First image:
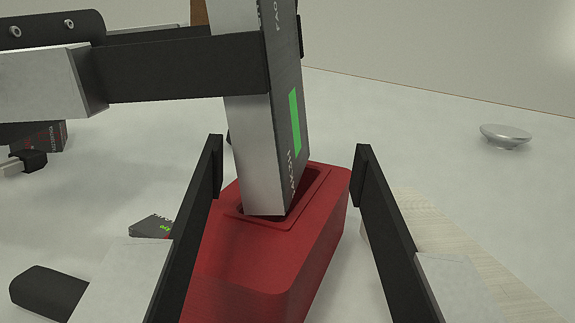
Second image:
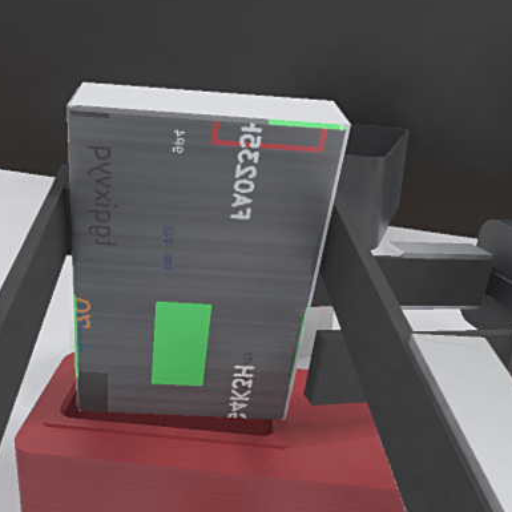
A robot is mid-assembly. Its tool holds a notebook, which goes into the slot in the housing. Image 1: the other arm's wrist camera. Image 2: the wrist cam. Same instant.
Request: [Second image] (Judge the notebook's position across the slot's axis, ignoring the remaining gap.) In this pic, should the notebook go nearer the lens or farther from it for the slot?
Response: Farther
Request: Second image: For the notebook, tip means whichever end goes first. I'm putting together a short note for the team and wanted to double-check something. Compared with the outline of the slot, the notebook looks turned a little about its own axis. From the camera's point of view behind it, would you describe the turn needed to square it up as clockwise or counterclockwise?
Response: Clockwise
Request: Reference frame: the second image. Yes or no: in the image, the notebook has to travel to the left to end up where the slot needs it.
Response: Yes
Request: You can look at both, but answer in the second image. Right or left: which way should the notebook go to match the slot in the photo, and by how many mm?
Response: Left, 3.6 mm
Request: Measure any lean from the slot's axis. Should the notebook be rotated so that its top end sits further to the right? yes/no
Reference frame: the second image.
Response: no
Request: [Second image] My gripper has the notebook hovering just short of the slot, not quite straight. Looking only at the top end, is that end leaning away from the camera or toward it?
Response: Toward the camera.
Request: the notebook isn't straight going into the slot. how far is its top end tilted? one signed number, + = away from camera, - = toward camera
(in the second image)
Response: -11°
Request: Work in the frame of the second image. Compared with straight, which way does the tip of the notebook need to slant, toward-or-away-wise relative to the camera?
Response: Toward the camera
